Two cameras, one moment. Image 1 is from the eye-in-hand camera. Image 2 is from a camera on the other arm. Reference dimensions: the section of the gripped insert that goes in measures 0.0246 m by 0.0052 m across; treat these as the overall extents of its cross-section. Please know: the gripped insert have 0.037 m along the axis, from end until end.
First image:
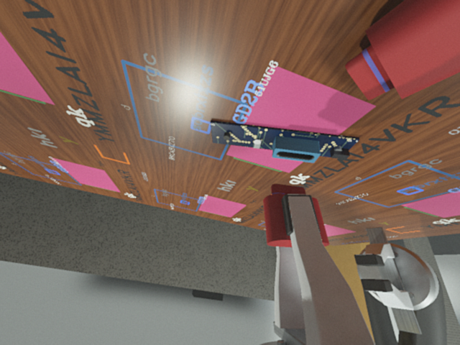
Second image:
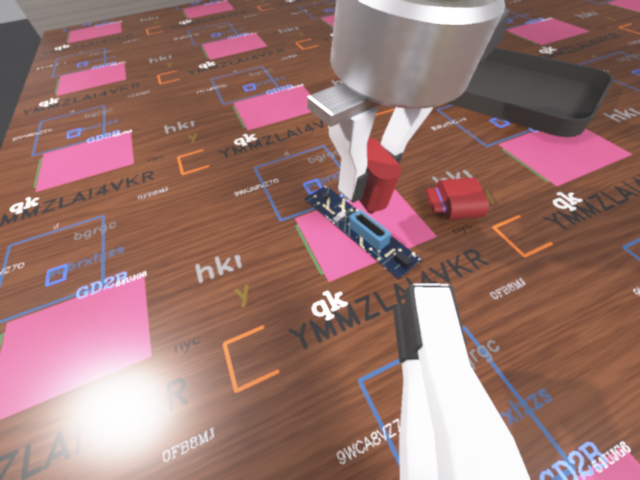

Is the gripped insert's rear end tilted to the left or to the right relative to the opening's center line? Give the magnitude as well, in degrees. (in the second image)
right, 8°
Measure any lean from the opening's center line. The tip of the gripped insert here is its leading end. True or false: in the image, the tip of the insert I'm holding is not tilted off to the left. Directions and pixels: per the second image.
False
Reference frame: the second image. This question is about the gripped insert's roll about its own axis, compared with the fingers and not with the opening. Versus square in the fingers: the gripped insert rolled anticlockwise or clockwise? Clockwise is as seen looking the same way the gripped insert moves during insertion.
clockwise
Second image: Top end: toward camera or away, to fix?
away
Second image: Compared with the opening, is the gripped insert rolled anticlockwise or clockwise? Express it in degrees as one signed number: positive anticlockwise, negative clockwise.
-13
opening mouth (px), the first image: [295, 155]
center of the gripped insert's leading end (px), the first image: [287, 187]
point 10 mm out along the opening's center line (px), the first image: [295, 167]
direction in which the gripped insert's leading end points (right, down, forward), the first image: [0.01, -0.84, 0.54]
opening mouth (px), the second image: [369, 224]
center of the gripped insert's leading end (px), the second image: [363, 201]
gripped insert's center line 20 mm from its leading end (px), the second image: [369, 178]
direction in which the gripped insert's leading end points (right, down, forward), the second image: [-0.08, 0.56, 0.82]
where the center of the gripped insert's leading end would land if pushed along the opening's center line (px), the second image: [361, 224]
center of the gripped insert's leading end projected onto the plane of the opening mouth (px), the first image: [287, 158]
